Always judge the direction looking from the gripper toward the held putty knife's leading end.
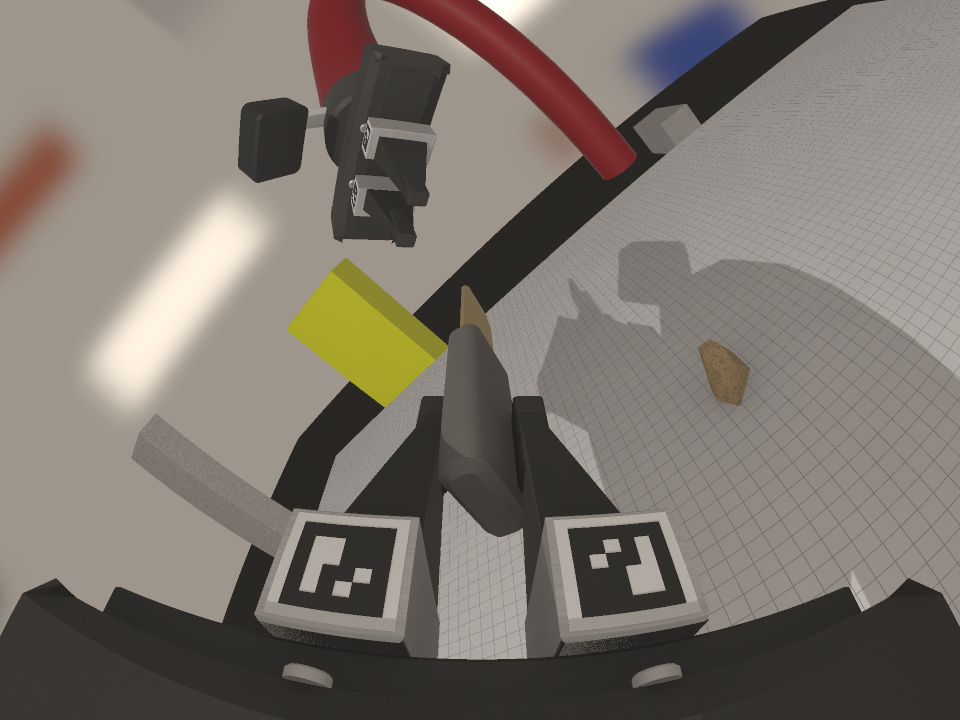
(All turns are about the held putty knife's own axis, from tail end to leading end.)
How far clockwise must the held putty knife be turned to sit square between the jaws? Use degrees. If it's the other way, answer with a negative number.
29
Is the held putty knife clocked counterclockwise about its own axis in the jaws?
yes
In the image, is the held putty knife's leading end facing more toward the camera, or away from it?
away
